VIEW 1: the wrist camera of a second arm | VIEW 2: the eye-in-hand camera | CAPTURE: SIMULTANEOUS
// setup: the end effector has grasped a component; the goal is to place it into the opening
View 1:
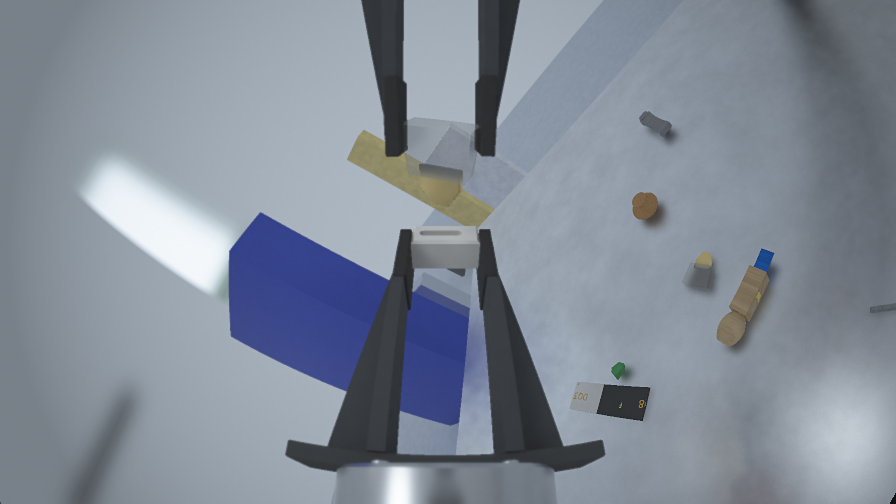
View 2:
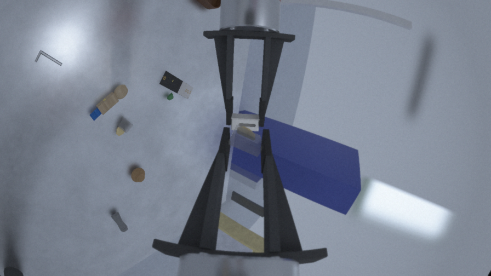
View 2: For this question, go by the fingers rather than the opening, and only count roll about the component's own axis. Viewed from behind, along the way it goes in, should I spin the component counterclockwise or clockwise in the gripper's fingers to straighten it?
counterclockwise
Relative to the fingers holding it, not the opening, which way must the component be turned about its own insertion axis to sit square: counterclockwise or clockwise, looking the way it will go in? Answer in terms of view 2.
Counterclockwise
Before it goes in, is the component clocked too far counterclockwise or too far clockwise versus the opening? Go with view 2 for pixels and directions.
clockwise
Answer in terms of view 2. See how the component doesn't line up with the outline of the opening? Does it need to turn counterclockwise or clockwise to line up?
counterclockwise
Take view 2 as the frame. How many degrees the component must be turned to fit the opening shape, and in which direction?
24° counterclockwise
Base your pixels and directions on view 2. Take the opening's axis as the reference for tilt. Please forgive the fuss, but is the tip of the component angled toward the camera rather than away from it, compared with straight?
No
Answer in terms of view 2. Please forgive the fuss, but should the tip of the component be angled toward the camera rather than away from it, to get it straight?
Yes
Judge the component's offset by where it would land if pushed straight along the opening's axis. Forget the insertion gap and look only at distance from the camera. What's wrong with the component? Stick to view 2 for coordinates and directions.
Too close to the camera.
